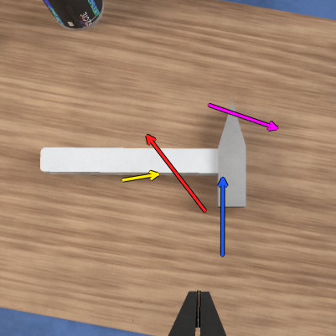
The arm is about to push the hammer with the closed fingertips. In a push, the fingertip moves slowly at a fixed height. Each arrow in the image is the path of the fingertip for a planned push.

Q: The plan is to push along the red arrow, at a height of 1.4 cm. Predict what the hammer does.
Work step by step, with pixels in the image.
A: The push goes from [204, 210] to [147, 136].
In the image, it goes mostly up.
The center of mass is at [220, 165].
The push's line passes left of the center of mass.
Pushing up, left of the center of mass, turns it clockwise.
Answer: It slides, and turns clockwise by about 25° (seen from above).
